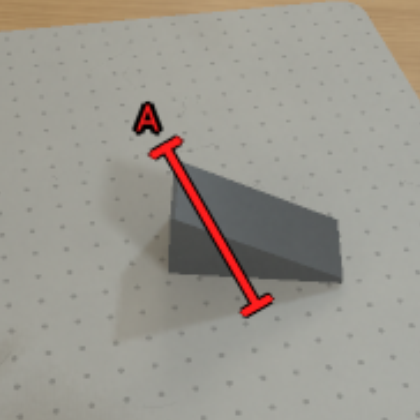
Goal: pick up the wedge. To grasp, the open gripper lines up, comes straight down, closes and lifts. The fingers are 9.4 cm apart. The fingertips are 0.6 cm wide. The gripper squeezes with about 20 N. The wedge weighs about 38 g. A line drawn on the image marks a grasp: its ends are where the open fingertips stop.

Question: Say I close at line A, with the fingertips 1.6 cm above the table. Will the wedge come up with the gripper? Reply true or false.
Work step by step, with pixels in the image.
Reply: Open fingertips: (165, 147) and (256, 305)
Way in: clear.
The fingers overlap it by 1.5 cm from their tips.
Width at the pads: 3.8 cm
Once gripped, the pads press on it about 25° from head-on.
Weight: about 38 g
Center of mass: (233, 228), 1.2 cm horizontally from the middle of where it's gripped
The pads can hold that.
Answer: true
